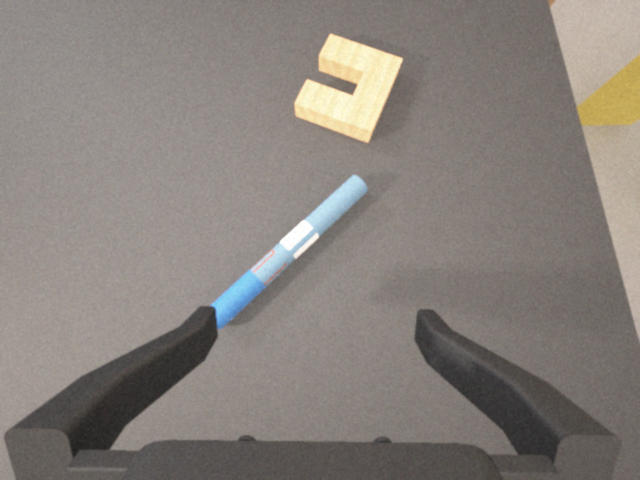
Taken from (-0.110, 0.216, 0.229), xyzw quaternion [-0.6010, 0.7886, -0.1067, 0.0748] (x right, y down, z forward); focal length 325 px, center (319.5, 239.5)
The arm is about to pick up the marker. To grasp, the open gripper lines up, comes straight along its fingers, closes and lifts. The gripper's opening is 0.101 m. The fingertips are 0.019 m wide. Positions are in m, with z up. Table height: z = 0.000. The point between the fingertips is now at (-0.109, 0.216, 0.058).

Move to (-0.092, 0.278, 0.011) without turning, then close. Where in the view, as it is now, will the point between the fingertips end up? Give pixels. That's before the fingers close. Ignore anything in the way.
(217, 325)

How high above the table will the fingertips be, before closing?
0.011 m

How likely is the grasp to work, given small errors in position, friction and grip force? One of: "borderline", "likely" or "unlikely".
unlikely
